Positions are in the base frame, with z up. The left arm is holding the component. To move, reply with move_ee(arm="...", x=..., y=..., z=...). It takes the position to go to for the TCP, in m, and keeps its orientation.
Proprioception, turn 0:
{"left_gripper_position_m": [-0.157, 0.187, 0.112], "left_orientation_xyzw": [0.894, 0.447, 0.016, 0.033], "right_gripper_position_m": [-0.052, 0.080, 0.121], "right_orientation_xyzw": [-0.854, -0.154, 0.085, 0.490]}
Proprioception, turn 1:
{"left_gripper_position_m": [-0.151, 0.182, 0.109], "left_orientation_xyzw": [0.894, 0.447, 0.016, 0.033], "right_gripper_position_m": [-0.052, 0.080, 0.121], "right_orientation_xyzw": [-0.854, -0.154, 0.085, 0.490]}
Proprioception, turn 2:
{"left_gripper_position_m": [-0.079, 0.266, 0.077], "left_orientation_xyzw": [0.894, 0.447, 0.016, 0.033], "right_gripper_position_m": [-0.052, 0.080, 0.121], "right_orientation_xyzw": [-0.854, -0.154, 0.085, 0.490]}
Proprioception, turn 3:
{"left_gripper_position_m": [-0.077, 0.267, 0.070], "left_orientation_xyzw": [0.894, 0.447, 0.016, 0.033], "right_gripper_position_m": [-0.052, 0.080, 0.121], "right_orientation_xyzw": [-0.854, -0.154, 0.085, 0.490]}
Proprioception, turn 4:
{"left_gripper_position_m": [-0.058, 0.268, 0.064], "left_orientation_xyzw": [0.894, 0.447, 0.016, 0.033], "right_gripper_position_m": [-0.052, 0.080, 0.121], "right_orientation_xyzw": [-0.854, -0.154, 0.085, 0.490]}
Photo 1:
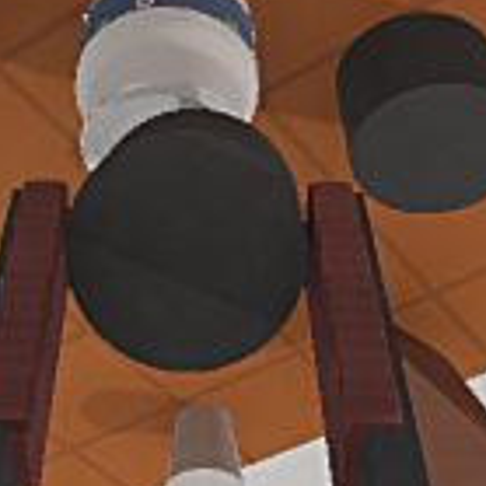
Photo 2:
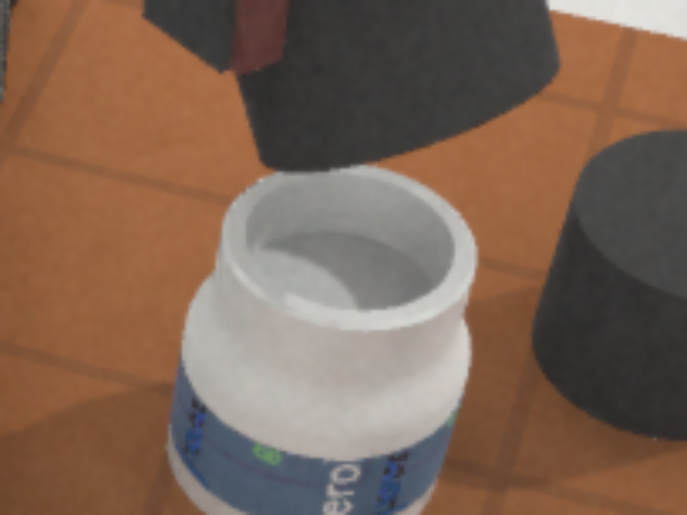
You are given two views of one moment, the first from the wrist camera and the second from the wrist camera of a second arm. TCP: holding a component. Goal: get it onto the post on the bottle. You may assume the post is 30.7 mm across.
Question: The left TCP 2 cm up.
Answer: move_ee(arm="left", x=-0.058, y=0.268, z=0.084)

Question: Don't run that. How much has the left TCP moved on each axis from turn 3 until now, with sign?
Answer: [0.019, 0.001, -0.006]
